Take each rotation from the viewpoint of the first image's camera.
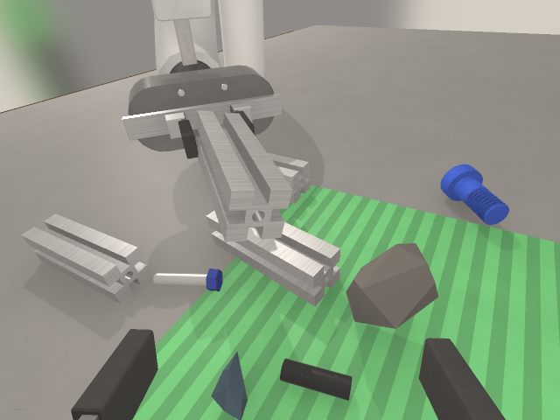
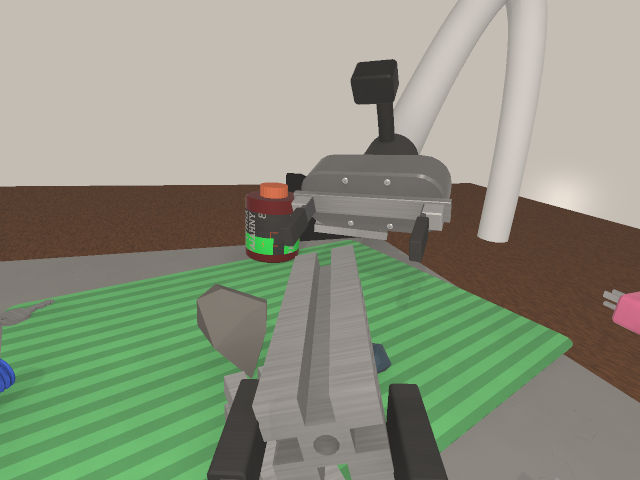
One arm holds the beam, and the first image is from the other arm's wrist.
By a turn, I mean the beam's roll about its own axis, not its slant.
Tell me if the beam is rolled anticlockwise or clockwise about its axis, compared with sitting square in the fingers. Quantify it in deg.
Clockwise, 13.3°
